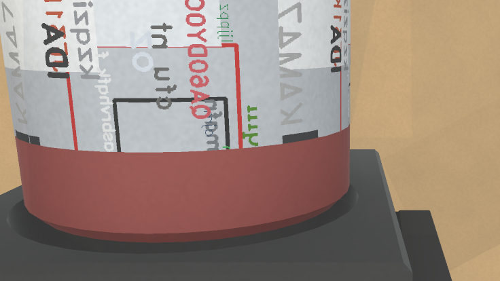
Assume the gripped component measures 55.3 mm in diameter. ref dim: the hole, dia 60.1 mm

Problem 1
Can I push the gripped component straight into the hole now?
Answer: Yes. It's lined up and straight, so slide it straight in.
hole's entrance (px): (194, 195)
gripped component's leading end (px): (197, 195)
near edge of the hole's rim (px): (197, 251)
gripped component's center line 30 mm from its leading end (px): (186, 23)
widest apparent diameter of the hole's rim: 349 px
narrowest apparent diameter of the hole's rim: 88 px
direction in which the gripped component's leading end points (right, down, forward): [0.00, 0.97, 0.26]
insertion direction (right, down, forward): [0.00, 0.97, 0.26]
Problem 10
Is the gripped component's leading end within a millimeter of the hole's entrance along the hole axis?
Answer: yes
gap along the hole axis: 0.2 mm
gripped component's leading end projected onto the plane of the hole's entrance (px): (197, 196)
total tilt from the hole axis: 0 degrees
